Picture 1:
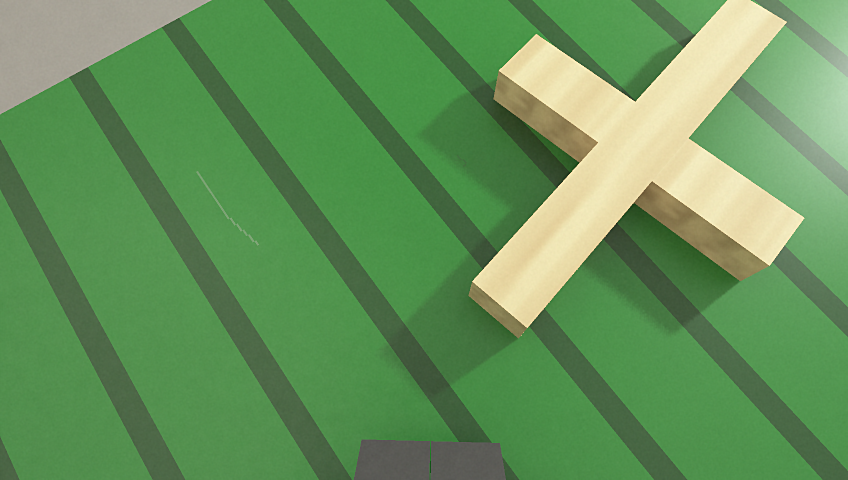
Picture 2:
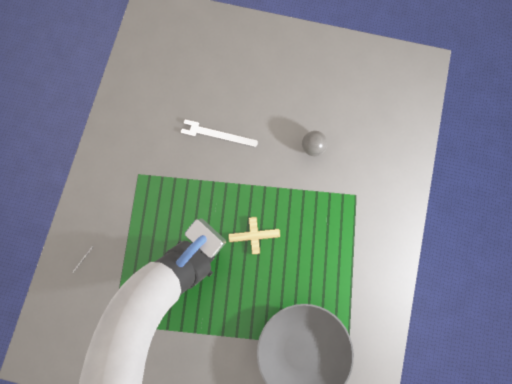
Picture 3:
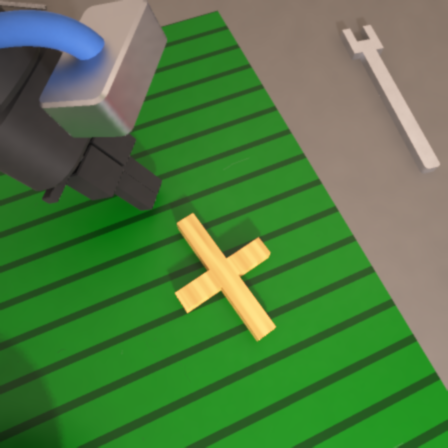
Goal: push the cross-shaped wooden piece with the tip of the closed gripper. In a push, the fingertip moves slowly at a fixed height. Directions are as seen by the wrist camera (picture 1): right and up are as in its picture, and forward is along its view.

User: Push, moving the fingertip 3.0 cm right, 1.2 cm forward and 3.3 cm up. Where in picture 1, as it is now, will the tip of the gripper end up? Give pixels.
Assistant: (570, 287)

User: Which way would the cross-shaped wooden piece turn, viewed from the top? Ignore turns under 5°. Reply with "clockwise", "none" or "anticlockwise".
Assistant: none
